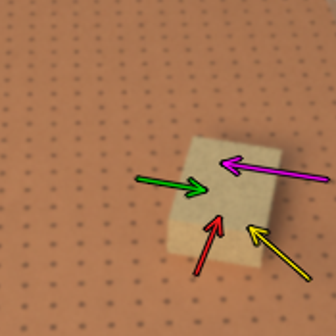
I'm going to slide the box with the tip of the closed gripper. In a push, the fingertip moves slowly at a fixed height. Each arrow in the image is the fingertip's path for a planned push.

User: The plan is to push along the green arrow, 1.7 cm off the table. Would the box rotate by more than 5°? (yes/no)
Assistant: no
